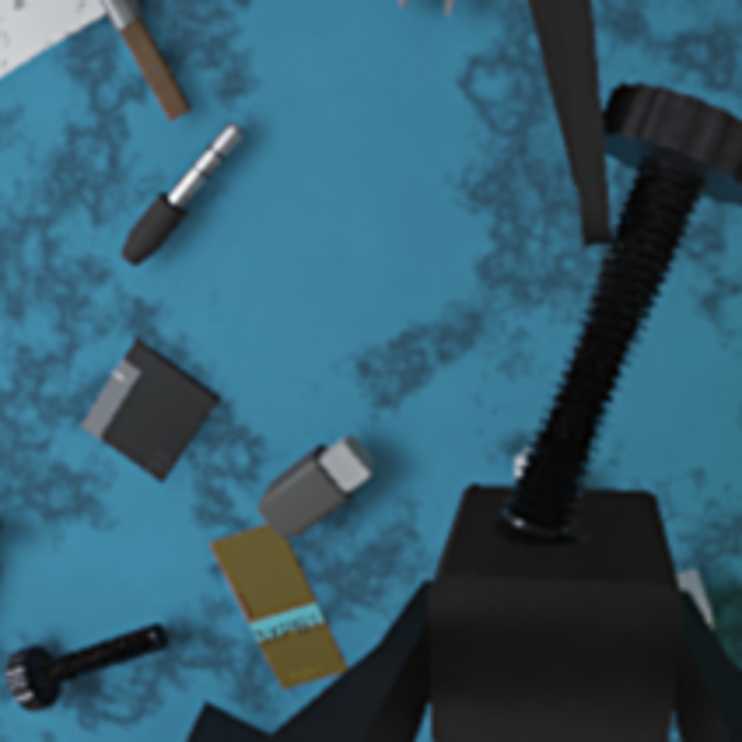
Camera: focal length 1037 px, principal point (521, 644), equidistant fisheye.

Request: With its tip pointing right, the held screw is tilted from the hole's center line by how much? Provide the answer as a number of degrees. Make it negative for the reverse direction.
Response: -19
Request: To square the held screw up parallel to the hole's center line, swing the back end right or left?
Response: Left
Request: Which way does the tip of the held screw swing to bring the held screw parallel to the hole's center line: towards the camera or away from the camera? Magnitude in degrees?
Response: 10° away
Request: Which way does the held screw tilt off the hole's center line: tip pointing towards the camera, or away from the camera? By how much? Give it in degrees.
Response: 10° towards
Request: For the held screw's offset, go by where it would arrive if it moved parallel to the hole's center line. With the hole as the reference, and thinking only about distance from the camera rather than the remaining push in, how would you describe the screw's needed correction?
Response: Further from the camera
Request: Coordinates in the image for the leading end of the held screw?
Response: (532, 526)
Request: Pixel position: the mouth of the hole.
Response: (543, 528)
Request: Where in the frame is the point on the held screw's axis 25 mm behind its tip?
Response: (598, 358)
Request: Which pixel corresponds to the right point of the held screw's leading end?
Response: (564, 538)
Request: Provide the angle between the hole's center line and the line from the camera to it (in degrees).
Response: 71
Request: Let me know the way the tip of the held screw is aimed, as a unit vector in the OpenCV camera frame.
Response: [-0.36, 0.90, 0.26]
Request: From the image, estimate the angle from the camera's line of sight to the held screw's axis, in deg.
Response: 81
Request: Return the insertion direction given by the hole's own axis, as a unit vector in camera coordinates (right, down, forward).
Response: [-0.02, 0.90, 0.43]
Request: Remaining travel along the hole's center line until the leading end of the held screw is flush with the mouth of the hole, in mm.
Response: 1.8 mm
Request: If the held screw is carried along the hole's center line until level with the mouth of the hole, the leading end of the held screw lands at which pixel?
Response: (531, 538)
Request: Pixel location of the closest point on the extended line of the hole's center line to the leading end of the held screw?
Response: (543, 517)
